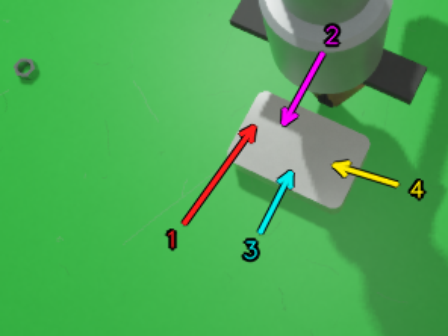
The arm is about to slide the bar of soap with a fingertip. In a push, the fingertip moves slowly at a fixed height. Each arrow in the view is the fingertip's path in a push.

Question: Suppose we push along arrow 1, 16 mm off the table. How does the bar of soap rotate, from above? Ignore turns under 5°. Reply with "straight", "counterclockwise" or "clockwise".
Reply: clockwise
